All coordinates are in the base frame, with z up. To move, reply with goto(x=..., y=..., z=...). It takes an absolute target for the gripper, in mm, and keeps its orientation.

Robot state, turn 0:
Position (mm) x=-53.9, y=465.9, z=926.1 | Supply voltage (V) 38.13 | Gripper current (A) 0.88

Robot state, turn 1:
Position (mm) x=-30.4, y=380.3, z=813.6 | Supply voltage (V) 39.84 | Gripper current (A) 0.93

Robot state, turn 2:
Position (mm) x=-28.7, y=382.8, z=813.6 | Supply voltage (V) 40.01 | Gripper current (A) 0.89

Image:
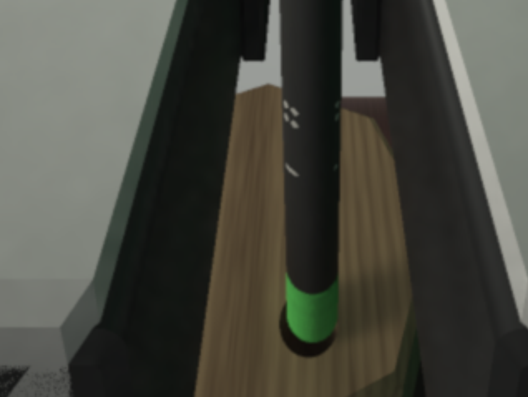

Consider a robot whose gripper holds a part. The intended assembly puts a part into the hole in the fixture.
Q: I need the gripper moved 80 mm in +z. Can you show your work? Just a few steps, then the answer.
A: Now at x=-28.7, y=382.8, z=813.6
Move by x=0.0, y=0.0, z=80.0
x: -28.7 + 0.0 = -28.7
y: 382.8 + 0.0 = 382.8
z: 813.6 + 80.0 = 893.6
So: goto(x=-28.7, y=382.8, z=893.6)
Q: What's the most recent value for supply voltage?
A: 40.01 V
